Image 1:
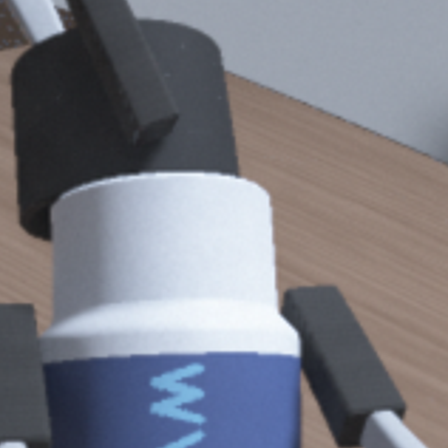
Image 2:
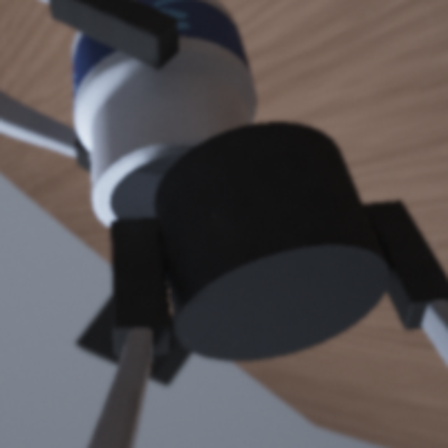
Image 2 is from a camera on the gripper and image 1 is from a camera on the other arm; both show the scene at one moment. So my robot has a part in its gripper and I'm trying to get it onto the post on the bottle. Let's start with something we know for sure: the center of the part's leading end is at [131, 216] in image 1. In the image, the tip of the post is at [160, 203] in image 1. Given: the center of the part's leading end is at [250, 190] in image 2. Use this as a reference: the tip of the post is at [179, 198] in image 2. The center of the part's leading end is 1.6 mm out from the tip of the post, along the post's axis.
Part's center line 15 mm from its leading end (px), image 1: [124, 141]
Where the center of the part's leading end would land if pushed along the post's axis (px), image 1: [132, 225]
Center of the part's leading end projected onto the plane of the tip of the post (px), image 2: [249, 184]
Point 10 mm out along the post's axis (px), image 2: [184, 237]

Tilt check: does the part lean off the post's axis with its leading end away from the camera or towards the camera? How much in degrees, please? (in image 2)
Away, 2°
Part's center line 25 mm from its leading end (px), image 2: [279, 289]

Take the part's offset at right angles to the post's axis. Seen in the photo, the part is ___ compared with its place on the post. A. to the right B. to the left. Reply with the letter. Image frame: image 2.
A

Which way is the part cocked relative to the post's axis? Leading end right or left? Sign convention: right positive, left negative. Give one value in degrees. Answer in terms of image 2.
-3

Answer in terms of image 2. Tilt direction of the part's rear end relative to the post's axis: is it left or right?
Right
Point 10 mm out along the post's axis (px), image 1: [157, 147]
